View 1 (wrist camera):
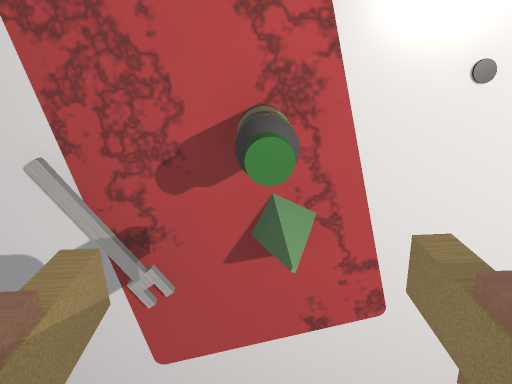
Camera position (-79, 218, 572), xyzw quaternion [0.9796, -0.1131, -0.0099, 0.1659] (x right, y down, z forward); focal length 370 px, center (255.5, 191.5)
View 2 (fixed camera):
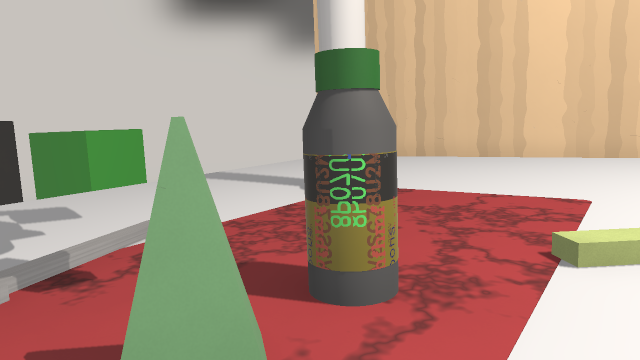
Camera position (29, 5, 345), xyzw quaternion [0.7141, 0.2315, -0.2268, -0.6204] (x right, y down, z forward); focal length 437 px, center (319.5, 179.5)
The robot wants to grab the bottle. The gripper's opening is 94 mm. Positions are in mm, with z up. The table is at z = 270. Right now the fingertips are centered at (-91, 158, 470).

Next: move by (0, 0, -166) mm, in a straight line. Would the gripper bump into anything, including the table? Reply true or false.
true

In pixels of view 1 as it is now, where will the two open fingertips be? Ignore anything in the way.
(188, 153) and (315, 147)

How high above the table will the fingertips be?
34 mm

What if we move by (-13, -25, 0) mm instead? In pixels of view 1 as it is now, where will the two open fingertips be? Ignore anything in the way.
(96, 344) and (375, 332)

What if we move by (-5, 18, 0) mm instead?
(71, 226) and (385, 213)
